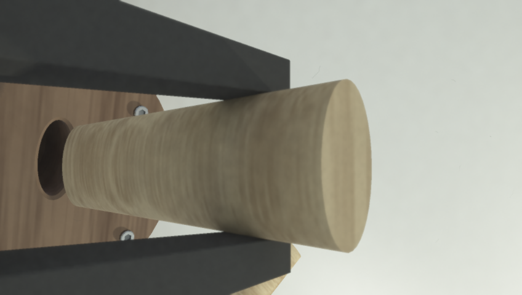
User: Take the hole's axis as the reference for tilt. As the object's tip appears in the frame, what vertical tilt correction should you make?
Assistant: Tip tilted up
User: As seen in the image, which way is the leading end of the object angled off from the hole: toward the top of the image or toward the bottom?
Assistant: bottom
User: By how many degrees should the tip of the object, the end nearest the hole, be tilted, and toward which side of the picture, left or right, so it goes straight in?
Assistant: 2.0° to the right
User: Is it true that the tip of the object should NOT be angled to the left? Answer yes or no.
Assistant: yes
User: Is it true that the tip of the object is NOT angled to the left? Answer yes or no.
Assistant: no
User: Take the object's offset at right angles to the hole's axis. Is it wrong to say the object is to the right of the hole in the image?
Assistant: No
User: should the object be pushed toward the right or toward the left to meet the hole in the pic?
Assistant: toward the left
